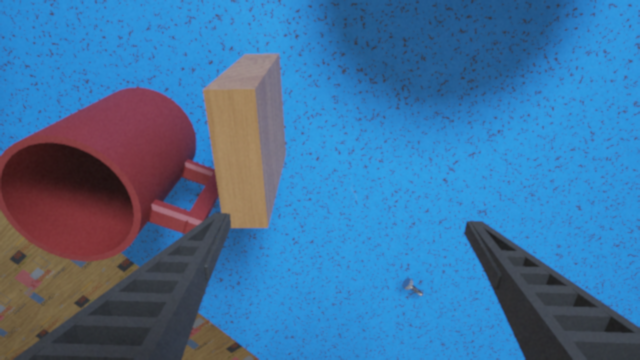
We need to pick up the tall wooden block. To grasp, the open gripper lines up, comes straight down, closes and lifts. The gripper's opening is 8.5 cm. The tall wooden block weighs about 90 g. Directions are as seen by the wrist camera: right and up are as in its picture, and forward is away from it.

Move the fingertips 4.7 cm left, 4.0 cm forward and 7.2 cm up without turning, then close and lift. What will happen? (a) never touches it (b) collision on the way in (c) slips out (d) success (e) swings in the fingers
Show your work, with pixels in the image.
Open fingertips: (149, 56) and (332, 61)
Their height above the table: 7.4 cm
Way in: clear.
Between the pads: nothing. They close 0.6 cm to the side of it.
Answer: a

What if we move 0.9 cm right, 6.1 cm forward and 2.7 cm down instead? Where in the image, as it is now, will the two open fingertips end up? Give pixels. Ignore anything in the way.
(274, 259) and (439, 265)
